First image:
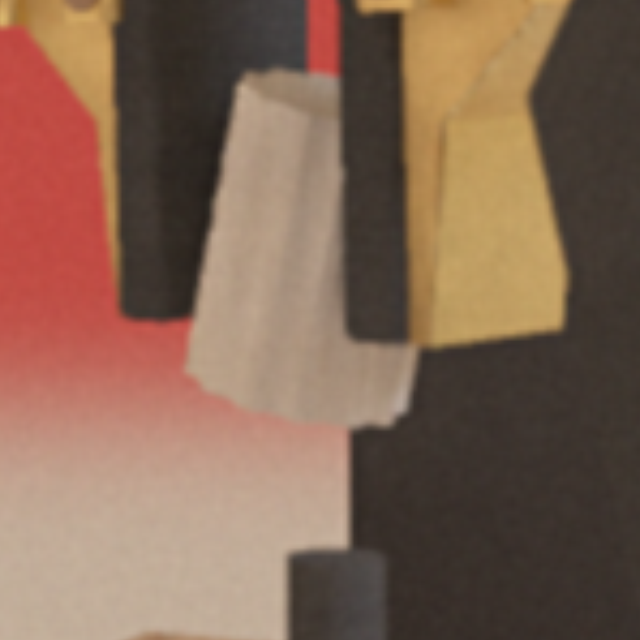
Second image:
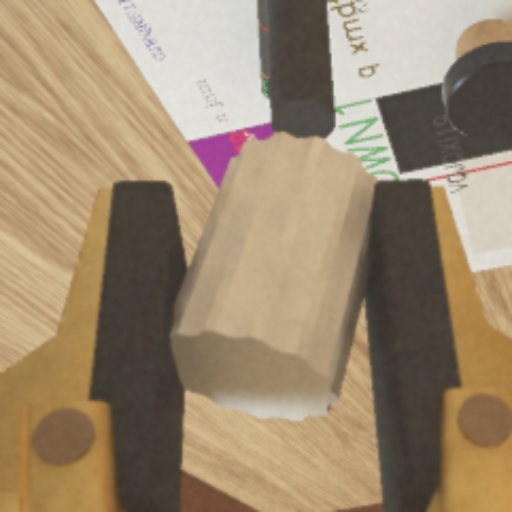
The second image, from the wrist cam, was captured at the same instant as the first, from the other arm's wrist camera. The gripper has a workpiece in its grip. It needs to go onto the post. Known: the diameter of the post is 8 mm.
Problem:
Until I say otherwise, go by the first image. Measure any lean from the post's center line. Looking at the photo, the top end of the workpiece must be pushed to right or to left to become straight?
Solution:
left
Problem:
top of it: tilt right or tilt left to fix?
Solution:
left
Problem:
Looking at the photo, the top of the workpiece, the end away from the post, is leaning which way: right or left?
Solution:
right
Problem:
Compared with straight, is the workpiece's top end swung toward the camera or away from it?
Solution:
The top end is swung toward the camera.
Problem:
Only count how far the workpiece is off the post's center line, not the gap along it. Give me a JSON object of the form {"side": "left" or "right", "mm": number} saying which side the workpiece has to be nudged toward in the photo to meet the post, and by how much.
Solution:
{"side": "right", "mm": 3.2}
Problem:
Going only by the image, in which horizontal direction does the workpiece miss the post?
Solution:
Leftward
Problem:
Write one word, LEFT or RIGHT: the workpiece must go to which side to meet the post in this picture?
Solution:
RIGHT
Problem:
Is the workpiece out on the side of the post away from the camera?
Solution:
No
